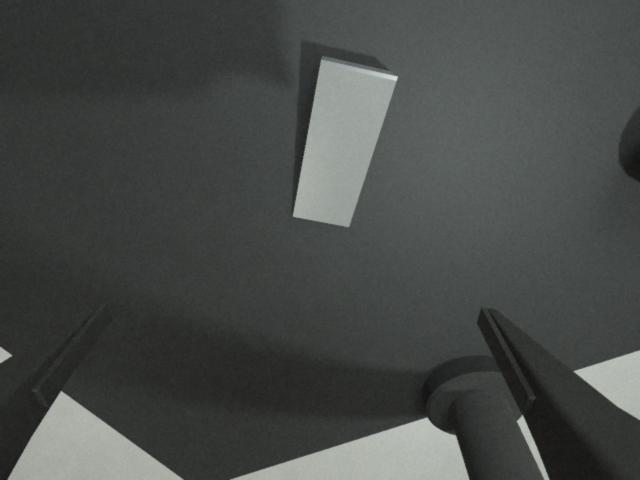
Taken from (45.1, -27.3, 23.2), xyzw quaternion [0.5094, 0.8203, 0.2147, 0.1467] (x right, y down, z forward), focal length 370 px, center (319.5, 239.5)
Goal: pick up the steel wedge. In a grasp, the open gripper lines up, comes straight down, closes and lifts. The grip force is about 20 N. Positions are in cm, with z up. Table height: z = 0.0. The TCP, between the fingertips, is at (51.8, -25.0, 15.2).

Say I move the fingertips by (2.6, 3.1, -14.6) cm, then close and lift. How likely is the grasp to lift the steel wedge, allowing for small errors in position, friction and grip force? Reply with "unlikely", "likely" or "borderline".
unlikely

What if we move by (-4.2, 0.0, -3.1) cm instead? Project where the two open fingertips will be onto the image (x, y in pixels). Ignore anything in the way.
(185, 150) and (531, 150)

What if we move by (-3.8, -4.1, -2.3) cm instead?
(24, 104) and (412, 103)

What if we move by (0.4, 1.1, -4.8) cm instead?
(195, 249) and (452, 251)

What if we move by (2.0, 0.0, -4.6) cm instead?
(158, 270) and (408, 272)

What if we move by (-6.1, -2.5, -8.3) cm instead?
(182, 39) and (452, 37)

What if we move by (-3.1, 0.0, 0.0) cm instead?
(133, 224) and (561, 226)

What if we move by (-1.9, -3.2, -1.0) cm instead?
(21, 196) and (412, 198)
